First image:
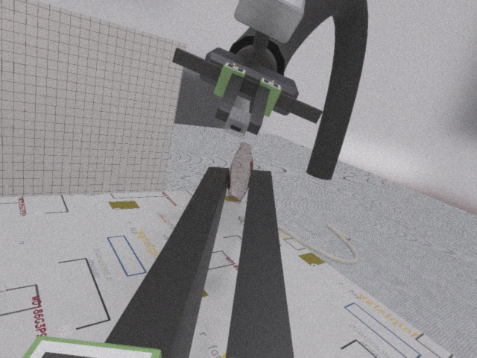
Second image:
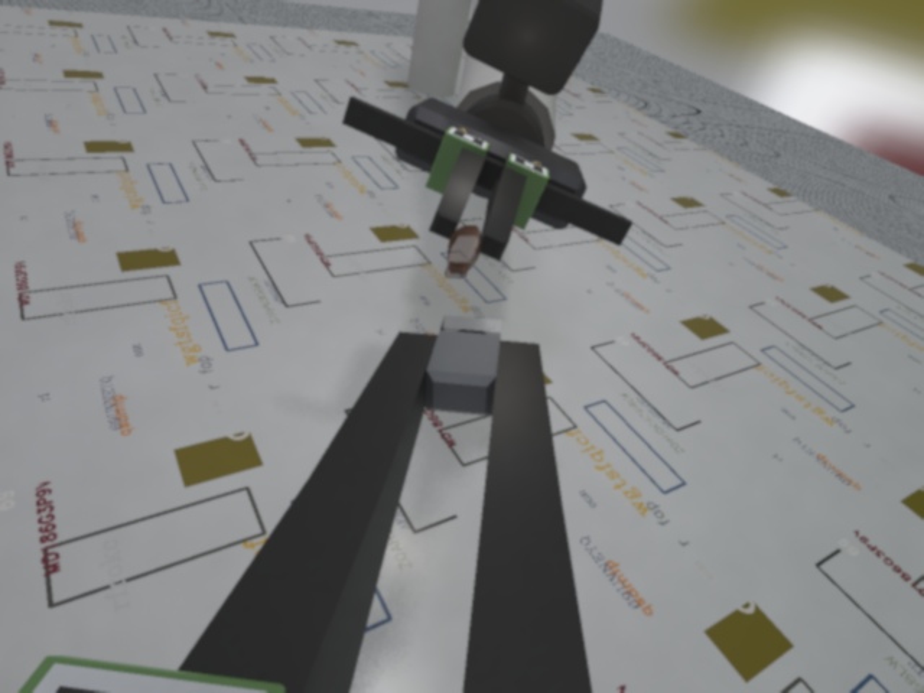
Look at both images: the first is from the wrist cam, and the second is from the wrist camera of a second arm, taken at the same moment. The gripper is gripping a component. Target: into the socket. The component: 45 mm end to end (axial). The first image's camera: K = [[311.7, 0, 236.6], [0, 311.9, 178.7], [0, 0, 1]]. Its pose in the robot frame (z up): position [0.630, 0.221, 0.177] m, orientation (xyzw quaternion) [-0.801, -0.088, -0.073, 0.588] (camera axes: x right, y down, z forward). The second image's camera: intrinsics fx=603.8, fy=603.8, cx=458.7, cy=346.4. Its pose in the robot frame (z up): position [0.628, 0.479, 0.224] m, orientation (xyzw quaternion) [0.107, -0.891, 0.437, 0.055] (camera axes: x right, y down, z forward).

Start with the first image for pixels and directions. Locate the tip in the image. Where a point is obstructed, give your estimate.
[246, 144]
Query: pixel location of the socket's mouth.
[235, 128]
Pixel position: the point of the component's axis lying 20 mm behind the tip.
[242, 164]
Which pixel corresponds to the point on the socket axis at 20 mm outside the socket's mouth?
[231, 142]
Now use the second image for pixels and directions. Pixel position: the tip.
[455, 275]
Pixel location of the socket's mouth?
[472, 335]
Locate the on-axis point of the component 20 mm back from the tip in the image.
[463, 251]
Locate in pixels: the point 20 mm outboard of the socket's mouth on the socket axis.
[479, 298]
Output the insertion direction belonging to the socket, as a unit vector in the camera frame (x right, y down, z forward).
[-0.10, 0.44, -0.89]
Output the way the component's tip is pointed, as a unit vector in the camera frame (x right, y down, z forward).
[-0.10, 0.42, -0.90]
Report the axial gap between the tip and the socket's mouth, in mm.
24.2
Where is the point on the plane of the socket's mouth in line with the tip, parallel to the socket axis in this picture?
[441, 316]
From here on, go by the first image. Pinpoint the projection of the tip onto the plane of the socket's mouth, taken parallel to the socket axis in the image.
[249, 127]
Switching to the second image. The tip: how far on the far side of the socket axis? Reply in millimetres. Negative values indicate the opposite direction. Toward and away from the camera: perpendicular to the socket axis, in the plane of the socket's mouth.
-2.2
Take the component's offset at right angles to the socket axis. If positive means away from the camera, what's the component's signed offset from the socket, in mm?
-2.2 mm
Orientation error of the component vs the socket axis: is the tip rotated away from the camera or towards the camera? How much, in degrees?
2 degrees towards
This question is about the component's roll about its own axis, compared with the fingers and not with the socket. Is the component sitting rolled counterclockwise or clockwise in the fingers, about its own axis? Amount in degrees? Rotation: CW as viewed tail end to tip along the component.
21 degrees clockwise
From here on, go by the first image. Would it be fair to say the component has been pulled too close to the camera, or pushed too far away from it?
pulled
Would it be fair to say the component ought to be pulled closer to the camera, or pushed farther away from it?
pushed
